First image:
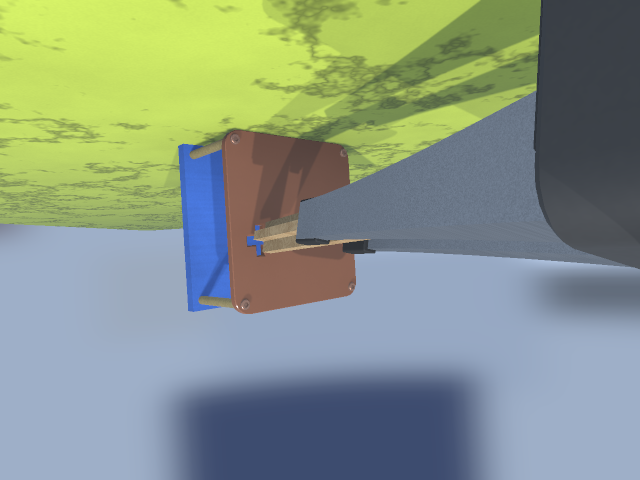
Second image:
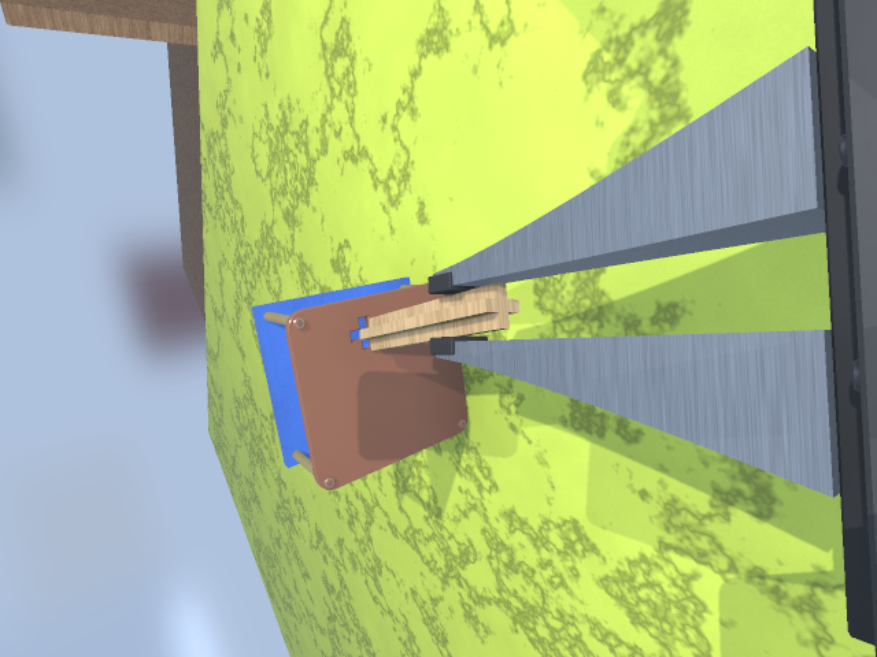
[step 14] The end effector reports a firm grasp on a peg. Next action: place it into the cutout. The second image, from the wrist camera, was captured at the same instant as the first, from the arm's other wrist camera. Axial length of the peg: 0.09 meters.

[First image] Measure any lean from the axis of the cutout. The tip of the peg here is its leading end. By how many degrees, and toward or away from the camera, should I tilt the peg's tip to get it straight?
12 degrees, toward the camera.
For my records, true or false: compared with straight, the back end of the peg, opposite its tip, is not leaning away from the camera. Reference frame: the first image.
True
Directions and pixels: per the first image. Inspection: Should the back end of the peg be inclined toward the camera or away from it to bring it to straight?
The back end should be inclined 12° away from the camera.
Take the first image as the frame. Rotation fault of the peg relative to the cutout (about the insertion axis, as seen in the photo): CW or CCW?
CW
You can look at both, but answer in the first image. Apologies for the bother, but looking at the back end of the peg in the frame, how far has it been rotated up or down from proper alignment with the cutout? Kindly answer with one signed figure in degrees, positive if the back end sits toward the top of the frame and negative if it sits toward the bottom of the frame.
+3°
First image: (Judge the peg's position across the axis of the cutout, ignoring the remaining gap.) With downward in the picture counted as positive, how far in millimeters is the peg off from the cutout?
-1 mm
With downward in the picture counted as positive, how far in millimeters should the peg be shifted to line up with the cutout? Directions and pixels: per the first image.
+1 mm
